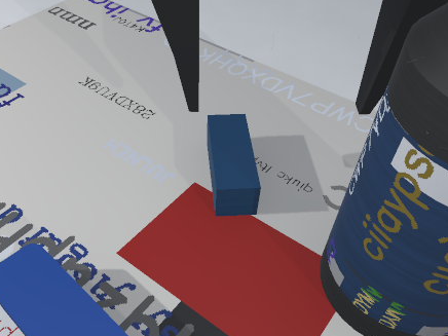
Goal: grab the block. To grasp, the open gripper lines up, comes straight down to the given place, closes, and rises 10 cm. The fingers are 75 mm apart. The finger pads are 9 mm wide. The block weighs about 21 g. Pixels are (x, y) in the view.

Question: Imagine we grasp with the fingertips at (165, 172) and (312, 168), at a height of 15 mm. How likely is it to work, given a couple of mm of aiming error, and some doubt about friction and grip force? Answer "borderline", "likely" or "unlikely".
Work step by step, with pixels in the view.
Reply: Way in: clear.
The fingers overlap it by 5 mm from their tips.
Width at the pads: 21 mm
Once gripped, the pads press on it head-on.
Weight: about 21 g
Center of mass: (230, 162), 11 mm horizontally from the middle of where it's gripped
The pads can hold that.
Answer: likely
